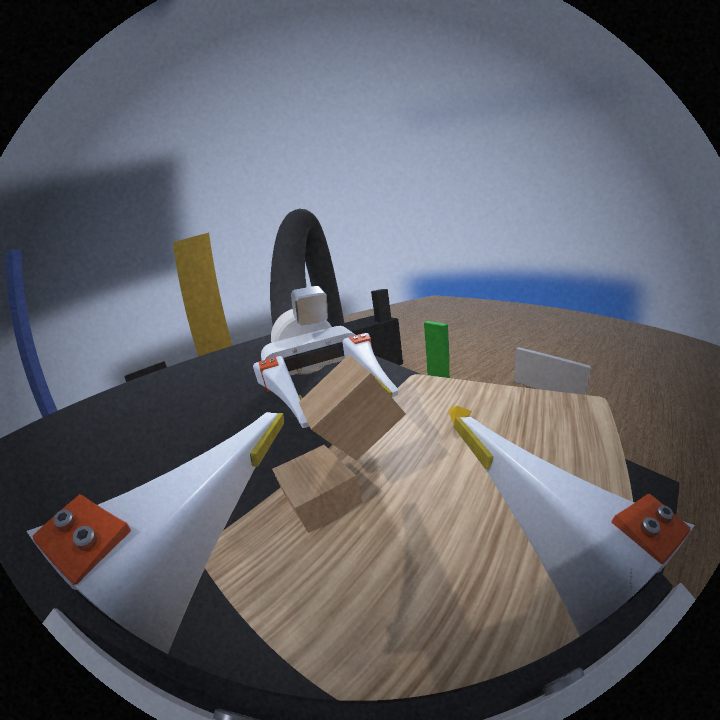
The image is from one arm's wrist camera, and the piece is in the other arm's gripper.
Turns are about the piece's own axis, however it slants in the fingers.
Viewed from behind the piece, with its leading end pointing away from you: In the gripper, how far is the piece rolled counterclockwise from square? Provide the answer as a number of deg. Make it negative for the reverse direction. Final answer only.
-31
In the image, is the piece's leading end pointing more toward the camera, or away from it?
toward
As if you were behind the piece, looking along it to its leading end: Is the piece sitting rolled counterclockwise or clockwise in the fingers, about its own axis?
clockwise
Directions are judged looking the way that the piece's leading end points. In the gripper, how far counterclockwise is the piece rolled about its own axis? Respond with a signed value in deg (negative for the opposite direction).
-31
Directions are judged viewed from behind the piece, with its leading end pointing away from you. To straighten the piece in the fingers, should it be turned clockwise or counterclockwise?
counterclockwise
